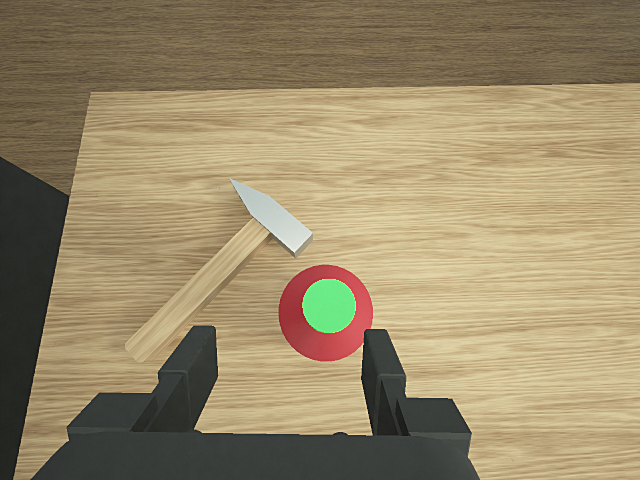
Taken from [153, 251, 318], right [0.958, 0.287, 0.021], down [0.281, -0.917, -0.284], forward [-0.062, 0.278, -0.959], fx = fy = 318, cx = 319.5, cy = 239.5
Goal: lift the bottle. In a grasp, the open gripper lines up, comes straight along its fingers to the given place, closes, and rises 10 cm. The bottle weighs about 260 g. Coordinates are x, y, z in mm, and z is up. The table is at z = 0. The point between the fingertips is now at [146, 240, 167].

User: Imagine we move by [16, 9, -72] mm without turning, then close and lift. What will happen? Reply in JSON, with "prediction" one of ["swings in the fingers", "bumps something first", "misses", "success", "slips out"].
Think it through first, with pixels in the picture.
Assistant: Open fingertips: [276, 340] and [373, 342]
Their height above the table: 94 mm
Way in: clear.
The fingers overlap it by 20 mm from their tips.
Width at the pads: 59 mm
Once gripped, the pads press on it about 20° from head-on.
Weight: about 260 g
Center of mass: [323, 314]
The pads can hold that.
Answer: {"prediction": "success"}
